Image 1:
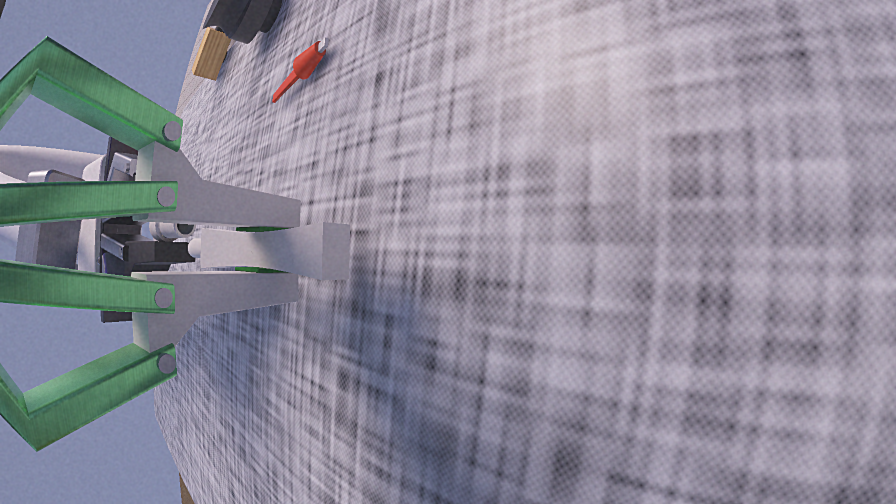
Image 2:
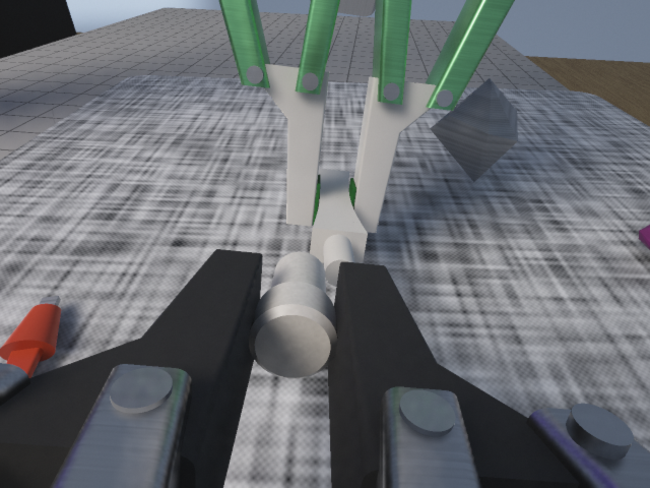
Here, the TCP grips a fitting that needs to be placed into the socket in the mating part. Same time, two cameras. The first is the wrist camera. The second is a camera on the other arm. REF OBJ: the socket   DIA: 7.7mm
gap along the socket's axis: 6 mm
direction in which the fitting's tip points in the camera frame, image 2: [0.01, 0.41, -0.91]
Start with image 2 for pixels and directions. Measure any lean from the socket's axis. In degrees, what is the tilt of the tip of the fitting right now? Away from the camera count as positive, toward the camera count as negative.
+2°
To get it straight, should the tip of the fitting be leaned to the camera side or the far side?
Lean it 2° to the camera side.
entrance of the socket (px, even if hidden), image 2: x=300, y=274
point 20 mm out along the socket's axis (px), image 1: x=210, y=223
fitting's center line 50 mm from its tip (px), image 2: x=333, y=202
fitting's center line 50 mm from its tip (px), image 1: x=269, y=249
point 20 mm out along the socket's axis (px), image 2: x=303, y=238
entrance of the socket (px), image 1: x=185, y=224
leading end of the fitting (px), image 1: x=195, y=248
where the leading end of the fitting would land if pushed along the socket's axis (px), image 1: x=188, y=247
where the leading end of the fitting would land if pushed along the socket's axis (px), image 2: x=341, y=286
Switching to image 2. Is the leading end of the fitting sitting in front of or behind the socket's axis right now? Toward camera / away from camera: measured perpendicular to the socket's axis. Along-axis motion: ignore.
behind
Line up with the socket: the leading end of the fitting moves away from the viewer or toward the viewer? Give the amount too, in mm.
toward, 3 mm
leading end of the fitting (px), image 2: x=340, y=273
